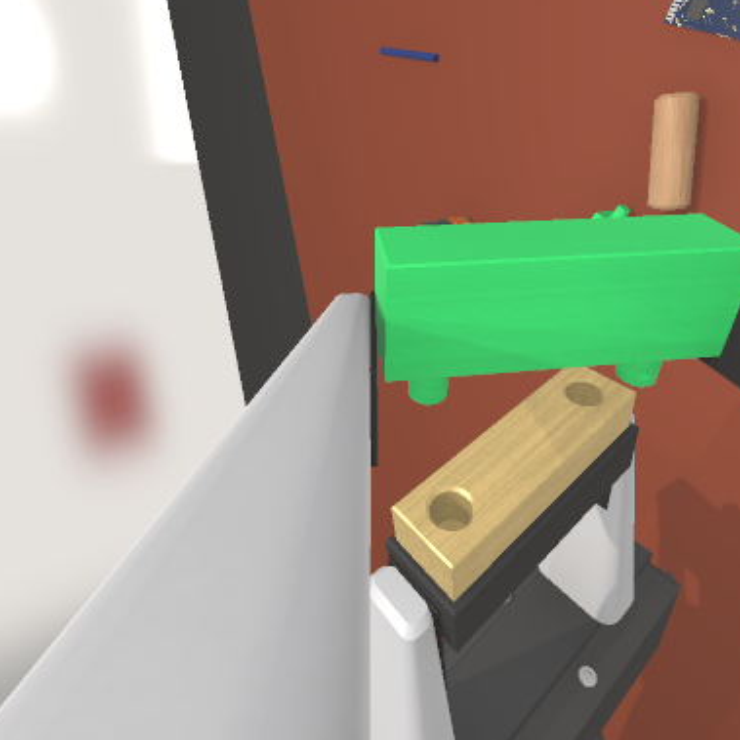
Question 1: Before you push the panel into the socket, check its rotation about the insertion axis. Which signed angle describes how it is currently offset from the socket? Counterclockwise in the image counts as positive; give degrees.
-32°
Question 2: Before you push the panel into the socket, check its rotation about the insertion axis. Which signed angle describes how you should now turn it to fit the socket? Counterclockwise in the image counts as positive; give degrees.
+32°
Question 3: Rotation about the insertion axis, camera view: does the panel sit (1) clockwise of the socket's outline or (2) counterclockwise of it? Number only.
1
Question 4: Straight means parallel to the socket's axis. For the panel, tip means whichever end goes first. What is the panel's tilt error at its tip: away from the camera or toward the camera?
The tip is off by 4° toward the camera.
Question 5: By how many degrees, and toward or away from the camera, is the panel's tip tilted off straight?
4 degrees, toward the camera.
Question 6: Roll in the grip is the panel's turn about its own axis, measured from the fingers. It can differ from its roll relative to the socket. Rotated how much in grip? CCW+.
+6°
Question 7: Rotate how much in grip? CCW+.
-6°
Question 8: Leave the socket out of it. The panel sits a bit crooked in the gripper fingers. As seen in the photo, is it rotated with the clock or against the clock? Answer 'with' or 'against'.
against
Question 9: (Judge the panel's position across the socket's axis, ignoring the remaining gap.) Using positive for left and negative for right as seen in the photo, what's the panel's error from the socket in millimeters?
-1.0 mm
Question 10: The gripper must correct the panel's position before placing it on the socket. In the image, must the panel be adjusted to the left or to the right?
To the left
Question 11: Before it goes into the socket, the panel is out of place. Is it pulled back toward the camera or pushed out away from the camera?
Pushed out
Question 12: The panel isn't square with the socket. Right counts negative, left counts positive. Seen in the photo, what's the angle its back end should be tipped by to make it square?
6°
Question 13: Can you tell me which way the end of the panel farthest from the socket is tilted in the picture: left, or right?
Right
